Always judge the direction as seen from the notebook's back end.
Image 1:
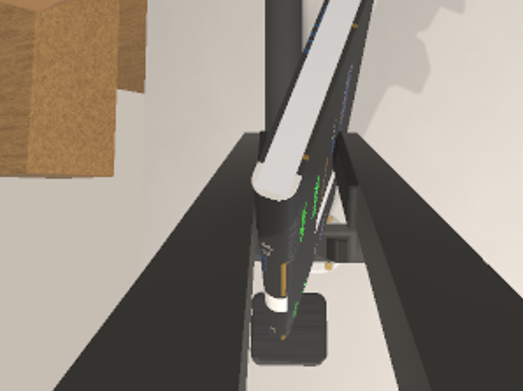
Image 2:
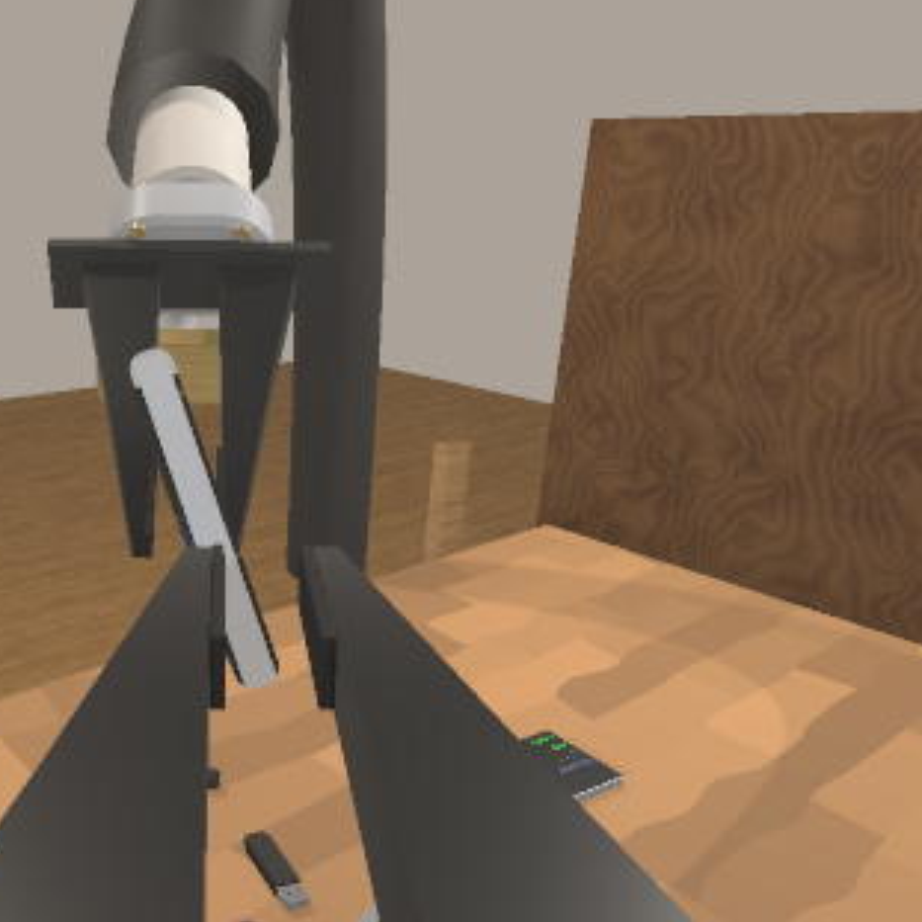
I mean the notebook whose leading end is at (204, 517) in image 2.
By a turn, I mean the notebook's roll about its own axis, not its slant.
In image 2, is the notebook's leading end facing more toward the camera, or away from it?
toward
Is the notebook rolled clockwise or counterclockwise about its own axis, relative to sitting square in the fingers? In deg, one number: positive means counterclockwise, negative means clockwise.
-20
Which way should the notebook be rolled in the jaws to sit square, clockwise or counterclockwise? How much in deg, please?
counterclockwise, 20°
